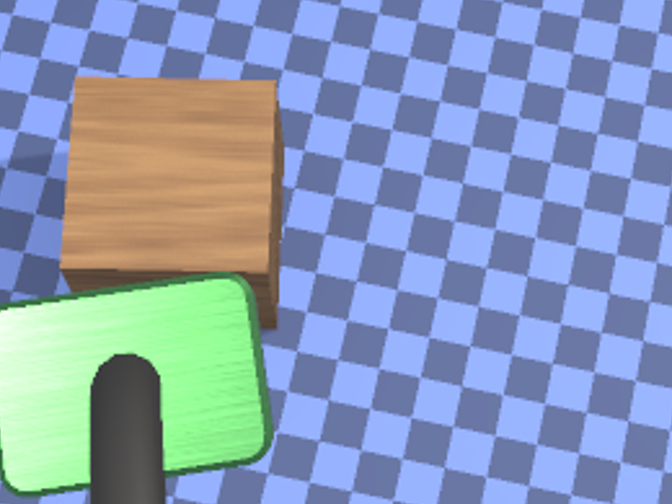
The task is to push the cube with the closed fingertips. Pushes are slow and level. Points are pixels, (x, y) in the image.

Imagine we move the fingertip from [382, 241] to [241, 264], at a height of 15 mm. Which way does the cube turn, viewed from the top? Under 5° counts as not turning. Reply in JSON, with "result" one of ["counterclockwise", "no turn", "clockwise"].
{"result": "clockwise"}
